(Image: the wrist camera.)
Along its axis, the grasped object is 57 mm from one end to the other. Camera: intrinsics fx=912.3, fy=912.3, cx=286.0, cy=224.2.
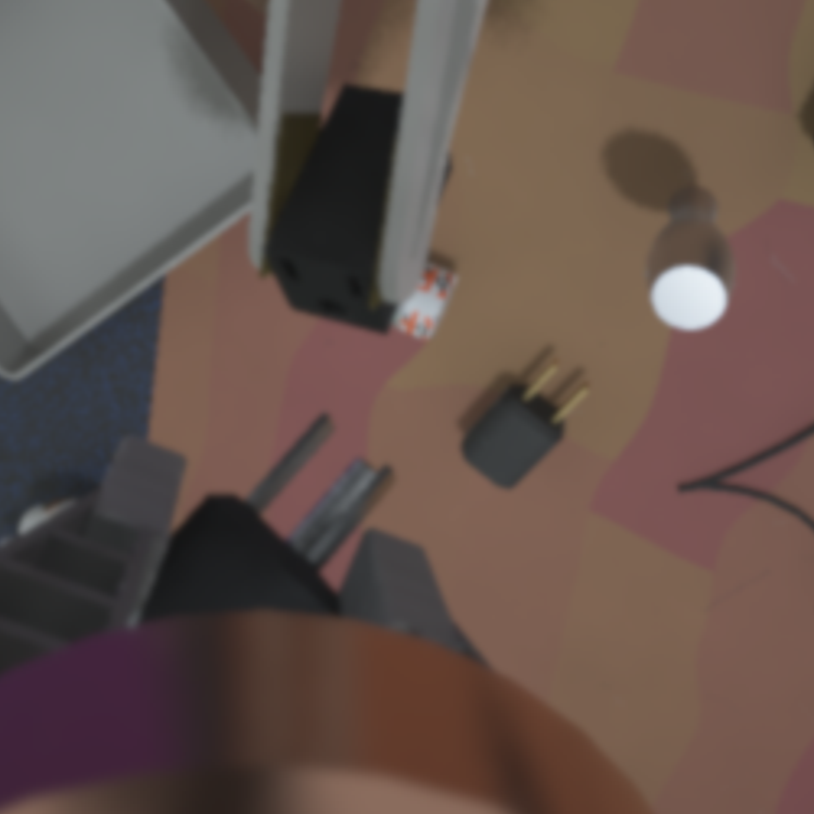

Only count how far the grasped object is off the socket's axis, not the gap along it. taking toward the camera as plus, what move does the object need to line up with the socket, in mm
-3.8 mm
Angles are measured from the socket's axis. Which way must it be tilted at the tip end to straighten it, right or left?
left
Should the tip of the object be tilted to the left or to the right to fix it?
The tip should be tilted to the left.
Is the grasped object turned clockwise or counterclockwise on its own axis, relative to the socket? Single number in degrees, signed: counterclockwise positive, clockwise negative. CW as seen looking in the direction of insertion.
-4
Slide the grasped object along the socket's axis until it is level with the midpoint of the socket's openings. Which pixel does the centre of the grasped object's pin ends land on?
(415, 320)
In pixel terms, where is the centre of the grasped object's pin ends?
(364, 454)
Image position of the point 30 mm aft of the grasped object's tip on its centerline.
(235, 604)
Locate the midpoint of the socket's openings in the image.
(326, 293)
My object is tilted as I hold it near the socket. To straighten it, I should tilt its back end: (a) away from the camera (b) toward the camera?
b
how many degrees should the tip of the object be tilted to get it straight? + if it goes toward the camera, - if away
-7°
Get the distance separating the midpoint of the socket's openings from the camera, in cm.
16.3 cm
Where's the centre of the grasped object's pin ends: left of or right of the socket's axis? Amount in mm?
Right, 16.1 mm
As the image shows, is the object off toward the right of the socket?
Yes
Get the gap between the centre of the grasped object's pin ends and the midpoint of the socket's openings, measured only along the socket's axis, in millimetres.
25.2 mm
